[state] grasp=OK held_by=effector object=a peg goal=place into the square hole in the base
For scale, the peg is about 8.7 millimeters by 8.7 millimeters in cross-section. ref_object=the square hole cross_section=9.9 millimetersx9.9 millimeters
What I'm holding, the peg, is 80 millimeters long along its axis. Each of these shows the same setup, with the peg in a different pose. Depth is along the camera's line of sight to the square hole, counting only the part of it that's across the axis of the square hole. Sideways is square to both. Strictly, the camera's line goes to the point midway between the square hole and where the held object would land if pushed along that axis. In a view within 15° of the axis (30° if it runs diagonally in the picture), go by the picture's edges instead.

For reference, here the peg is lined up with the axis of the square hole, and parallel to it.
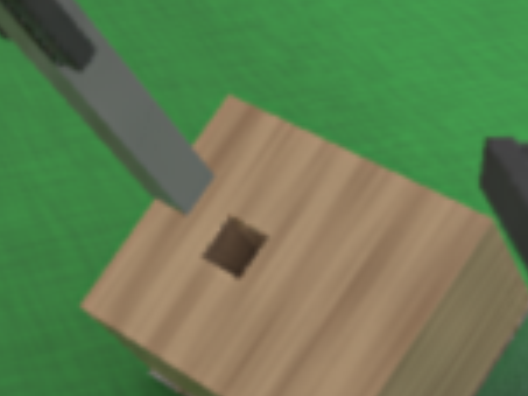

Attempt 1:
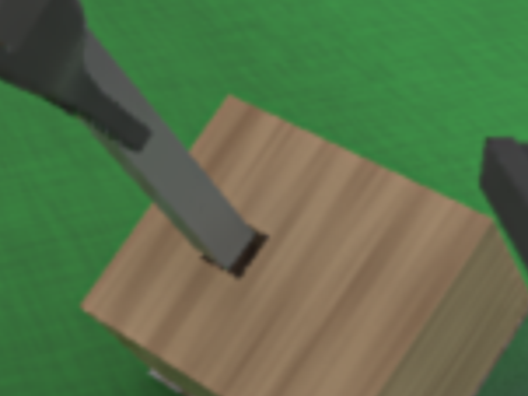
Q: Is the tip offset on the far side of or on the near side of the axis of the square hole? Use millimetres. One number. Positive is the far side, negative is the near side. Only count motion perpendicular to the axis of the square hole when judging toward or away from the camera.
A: 2.2
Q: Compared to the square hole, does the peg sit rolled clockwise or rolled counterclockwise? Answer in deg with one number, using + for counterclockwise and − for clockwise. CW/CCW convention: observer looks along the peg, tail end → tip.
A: -3
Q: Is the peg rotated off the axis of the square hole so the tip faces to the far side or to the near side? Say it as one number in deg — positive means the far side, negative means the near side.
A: 0
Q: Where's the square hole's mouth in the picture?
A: (234, 246)
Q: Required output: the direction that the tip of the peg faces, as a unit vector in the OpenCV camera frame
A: [0.44, 0.45, 0.78]
